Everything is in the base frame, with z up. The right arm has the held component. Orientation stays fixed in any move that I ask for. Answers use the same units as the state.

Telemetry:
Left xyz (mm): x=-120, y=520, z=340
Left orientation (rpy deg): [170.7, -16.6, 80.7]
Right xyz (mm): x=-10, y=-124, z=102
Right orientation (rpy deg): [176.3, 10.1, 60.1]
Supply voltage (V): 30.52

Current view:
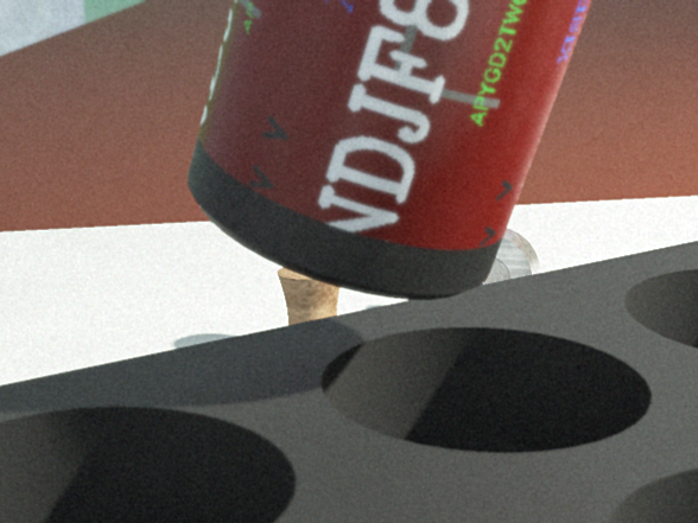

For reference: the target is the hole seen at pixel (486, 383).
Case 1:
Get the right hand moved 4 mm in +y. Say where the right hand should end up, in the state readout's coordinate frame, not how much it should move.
x=-10, y=-120, z=102

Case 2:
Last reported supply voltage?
30.52 V
